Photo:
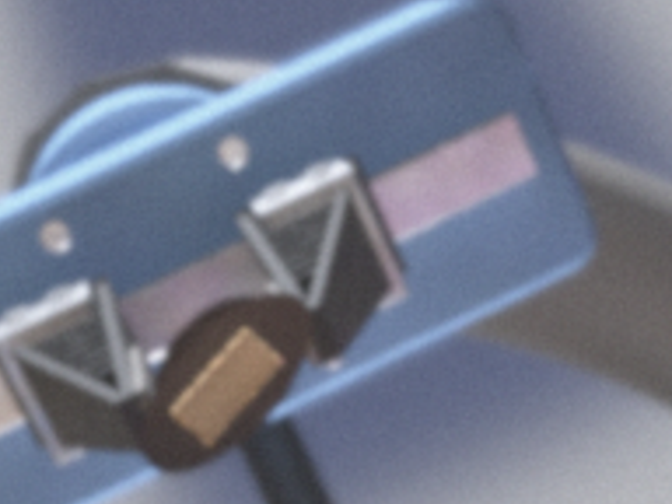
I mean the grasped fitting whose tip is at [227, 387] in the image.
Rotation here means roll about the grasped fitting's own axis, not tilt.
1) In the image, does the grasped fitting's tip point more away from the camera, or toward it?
toward
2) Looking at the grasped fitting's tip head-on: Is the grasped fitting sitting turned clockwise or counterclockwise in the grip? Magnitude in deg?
22 deg counterclockwise
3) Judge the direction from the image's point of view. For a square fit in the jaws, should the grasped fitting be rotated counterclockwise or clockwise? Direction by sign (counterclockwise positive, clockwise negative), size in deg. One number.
-22
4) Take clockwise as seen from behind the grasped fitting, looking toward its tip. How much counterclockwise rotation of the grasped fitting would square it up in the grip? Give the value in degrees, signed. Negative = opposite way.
22
